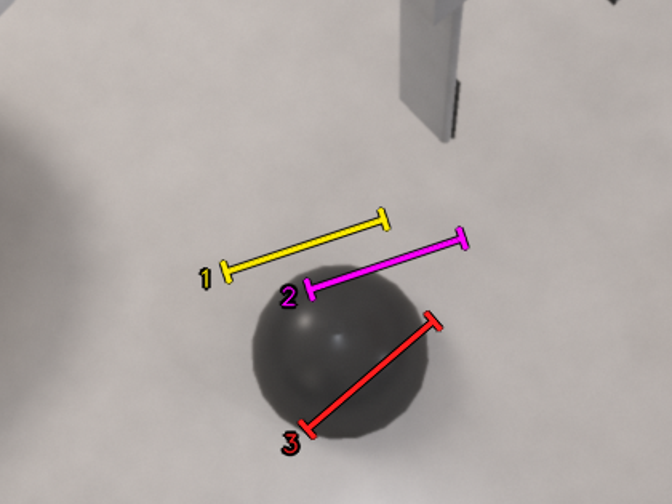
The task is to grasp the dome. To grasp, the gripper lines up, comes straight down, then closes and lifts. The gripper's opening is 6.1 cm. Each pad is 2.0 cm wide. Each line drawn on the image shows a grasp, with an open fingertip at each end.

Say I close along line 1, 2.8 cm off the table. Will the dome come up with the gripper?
No.
